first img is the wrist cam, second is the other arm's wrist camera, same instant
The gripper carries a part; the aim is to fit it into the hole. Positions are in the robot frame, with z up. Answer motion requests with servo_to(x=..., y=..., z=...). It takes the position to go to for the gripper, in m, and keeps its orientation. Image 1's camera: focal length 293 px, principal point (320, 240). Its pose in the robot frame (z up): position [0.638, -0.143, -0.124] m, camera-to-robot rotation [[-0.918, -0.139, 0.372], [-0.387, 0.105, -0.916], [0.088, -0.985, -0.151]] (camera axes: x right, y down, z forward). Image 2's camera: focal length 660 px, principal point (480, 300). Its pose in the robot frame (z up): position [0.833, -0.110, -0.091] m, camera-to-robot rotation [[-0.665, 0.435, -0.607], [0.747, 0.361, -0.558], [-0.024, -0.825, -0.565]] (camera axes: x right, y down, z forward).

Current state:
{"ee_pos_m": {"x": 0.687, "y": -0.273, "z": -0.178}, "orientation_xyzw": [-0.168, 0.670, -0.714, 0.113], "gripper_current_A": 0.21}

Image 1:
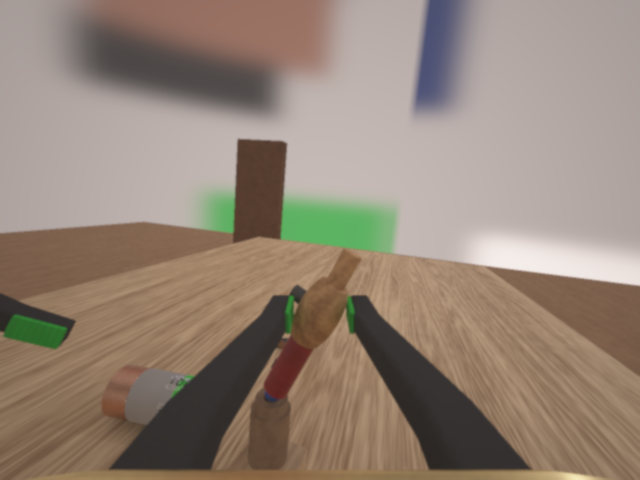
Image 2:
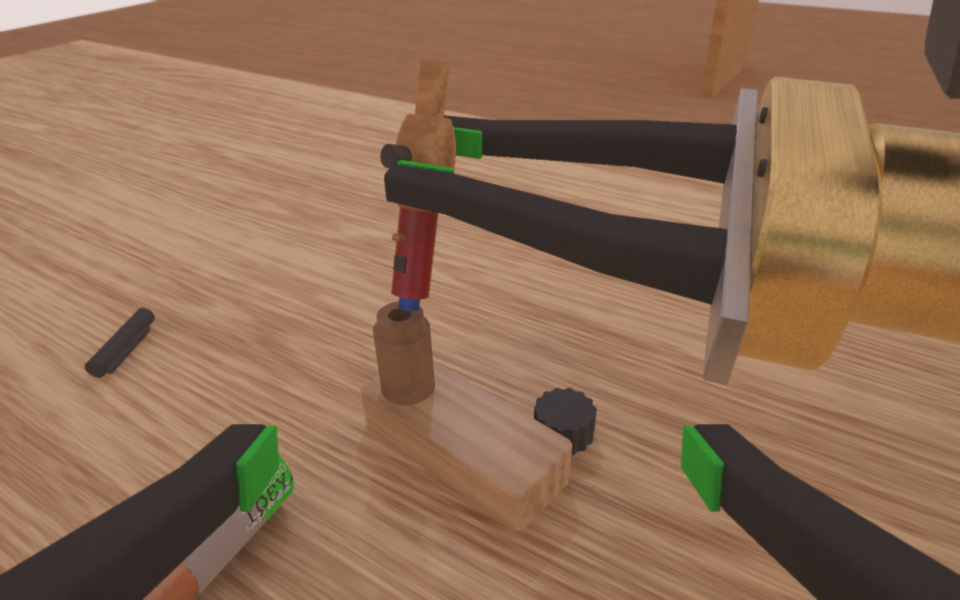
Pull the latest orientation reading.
[-0.168, 0.670, -0.714, 0.113]
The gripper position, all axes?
{"x": 0.687, "y": -0.273, "z": -0.178}
